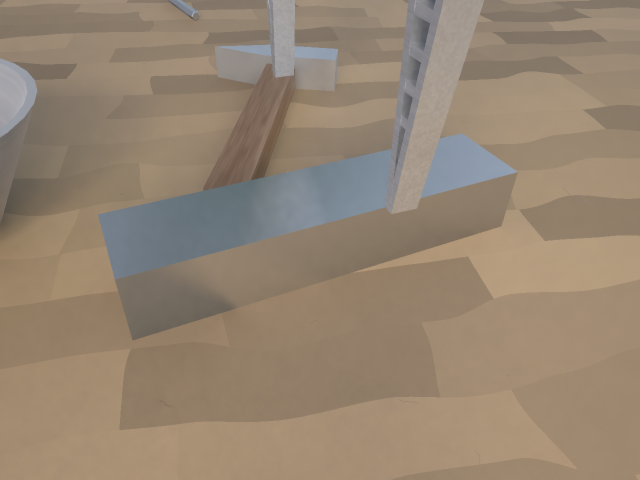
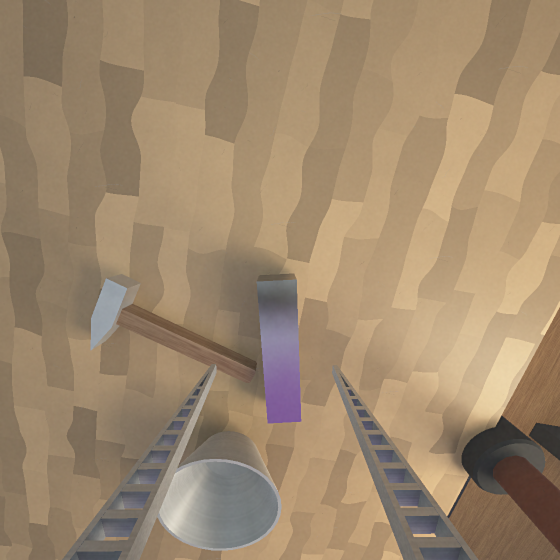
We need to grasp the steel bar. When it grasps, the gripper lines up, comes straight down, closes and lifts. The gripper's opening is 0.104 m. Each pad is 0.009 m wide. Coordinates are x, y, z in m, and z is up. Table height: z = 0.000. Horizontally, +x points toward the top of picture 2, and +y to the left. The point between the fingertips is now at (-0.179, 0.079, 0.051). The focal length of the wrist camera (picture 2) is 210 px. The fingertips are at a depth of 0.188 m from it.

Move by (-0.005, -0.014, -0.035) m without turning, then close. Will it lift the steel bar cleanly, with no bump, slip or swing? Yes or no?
Yes
